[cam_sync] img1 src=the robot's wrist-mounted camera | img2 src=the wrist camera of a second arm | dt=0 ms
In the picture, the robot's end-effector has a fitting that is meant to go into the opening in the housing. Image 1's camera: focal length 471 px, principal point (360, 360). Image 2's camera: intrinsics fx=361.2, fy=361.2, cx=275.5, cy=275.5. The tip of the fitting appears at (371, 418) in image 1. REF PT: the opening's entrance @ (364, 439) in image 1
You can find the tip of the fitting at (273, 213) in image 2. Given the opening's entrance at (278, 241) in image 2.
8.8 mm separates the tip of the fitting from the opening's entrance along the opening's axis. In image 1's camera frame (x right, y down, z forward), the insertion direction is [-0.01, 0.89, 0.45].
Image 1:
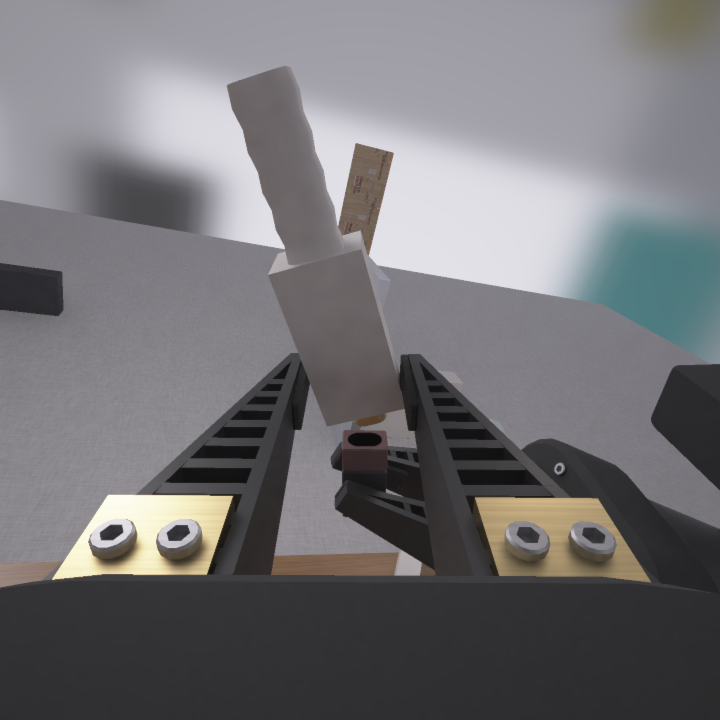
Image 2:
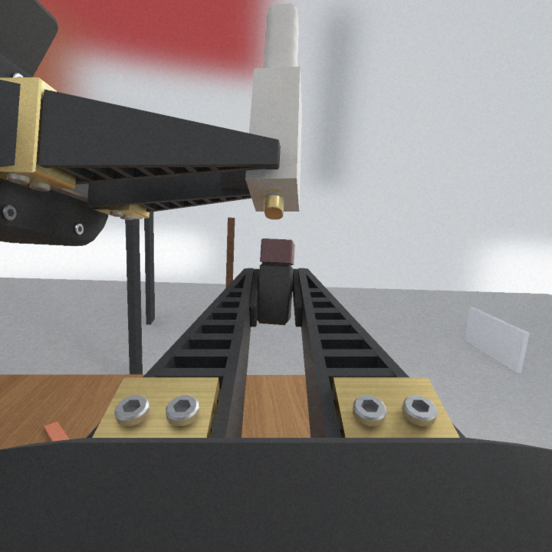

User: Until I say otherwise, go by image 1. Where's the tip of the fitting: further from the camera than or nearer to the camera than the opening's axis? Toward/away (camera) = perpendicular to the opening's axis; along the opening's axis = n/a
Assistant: nearer
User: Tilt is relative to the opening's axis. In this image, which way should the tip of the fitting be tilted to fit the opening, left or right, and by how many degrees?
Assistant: Left, 16 degrees
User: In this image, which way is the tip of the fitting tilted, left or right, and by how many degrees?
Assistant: Right, 16 degrees
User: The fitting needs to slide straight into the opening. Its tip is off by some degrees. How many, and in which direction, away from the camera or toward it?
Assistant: 3 degrees, away from the camera.
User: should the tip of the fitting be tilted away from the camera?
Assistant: no
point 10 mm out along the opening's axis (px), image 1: (365, 410)
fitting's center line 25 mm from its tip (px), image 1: (346, 342)
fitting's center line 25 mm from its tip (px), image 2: (276, 148)
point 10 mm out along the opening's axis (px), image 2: (280, 211)
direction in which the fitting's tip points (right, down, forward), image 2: [-0.04, 0.95, -0.30]
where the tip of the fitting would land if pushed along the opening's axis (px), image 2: (271, 240)
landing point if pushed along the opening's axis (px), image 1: (370, 443)
